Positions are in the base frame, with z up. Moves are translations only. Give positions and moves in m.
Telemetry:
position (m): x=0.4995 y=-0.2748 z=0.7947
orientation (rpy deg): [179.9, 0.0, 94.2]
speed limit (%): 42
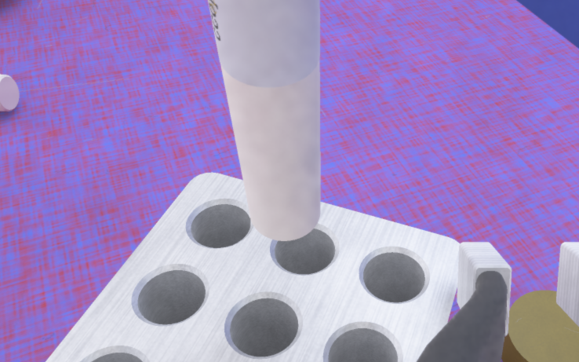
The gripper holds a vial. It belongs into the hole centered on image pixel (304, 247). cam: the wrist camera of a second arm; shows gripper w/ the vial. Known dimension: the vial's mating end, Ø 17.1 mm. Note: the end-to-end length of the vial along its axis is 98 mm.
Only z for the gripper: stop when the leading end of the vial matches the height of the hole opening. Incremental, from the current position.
x=0.0000 y=0.0000 z=-0.0279

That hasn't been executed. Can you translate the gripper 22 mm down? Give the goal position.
x=0.4995 y=-0.2748 z=0.7727
